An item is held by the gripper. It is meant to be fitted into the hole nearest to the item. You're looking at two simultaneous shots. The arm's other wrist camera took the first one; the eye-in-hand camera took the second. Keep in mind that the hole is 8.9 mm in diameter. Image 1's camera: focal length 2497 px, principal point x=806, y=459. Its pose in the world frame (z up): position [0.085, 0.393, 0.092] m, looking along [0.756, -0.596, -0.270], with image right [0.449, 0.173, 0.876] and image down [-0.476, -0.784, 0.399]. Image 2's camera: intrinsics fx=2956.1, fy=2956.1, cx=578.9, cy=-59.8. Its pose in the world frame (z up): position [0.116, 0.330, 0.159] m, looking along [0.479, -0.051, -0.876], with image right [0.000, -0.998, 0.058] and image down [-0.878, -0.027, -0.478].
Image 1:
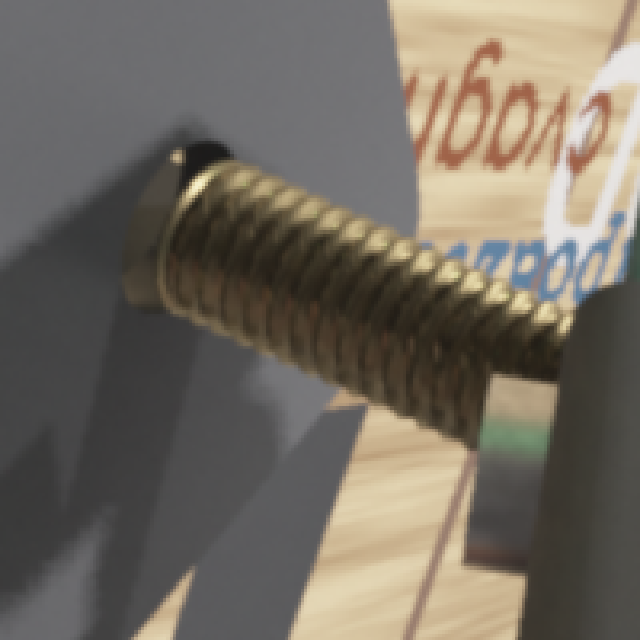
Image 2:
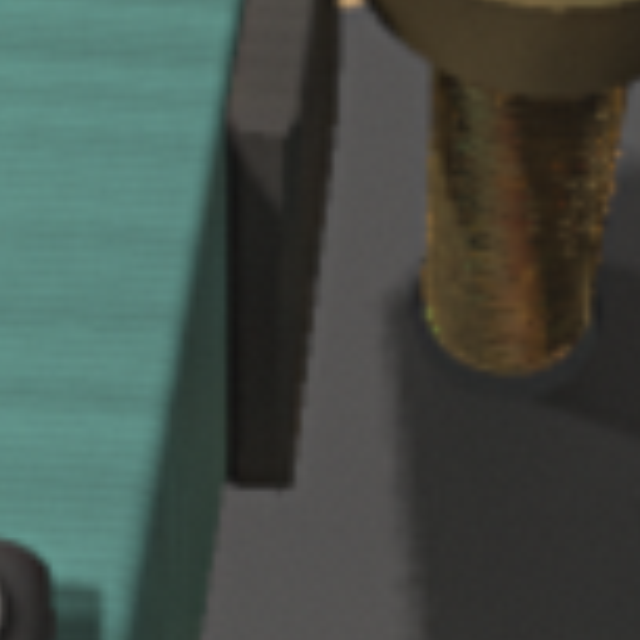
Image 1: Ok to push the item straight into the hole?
Yes. It's lined up and straight, so push it straight in.
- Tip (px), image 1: x=202, y=234
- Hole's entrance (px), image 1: x=182, y=227
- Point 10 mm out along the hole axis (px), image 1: x=356, y=308
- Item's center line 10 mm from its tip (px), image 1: x=378, y=315
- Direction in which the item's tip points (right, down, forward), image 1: [-0.88, -0.40, 0.26]
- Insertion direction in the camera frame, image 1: [-0.88, -0.40, 0.27]
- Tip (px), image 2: x=507, y=298
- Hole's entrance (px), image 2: x=506, y=310
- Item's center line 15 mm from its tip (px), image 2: x=521, y=162
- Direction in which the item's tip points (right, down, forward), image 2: [-0.06, 0.49, 0.87]
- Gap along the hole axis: 1.0 mm
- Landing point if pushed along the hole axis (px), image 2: x=506, y=306
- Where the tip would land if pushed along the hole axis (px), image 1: x=184, y=226
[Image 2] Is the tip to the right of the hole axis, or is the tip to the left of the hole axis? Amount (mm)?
0.0 mm
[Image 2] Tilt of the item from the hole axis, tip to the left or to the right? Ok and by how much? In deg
0 degrees
